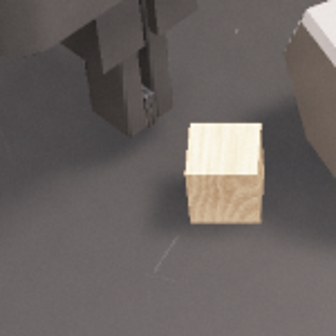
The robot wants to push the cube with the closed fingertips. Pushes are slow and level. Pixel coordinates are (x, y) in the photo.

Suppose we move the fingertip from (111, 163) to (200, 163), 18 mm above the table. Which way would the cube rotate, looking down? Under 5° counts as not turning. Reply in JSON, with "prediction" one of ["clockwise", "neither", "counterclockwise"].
{"prediction": "neither"}

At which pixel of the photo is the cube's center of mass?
(225, 172)

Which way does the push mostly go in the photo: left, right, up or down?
right
